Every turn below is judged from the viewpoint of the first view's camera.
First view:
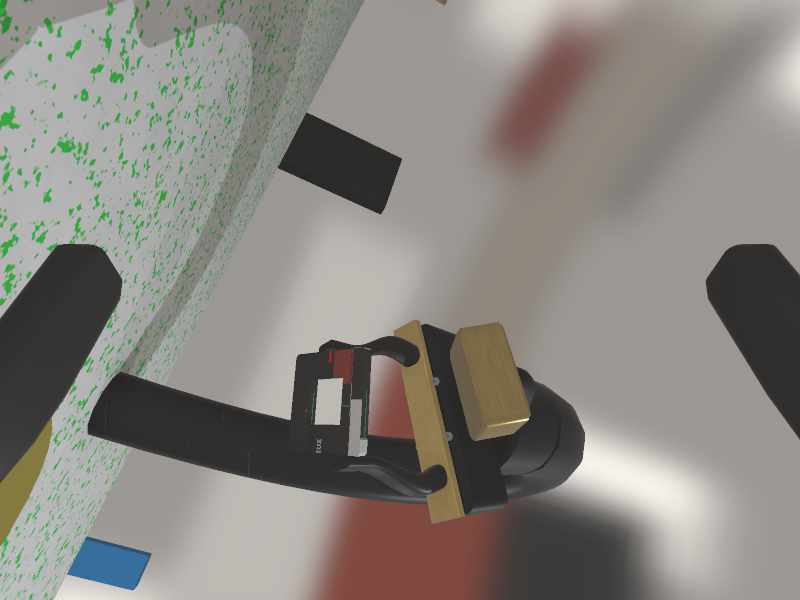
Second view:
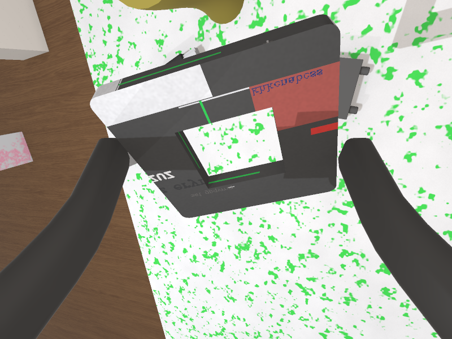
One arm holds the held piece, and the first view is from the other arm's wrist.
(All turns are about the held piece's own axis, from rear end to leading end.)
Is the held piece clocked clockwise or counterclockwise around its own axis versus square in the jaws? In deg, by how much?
17.0° clockwise
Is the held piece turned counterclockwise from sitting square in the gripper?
No
